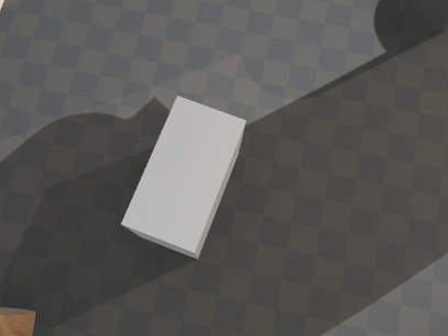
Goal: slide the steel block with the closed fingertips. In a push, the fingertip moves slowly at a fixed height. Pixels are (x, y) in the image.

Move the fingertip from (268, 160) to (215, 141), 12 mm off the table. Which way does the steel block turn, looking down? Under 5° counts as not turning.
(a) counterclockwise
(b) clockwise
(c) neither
a
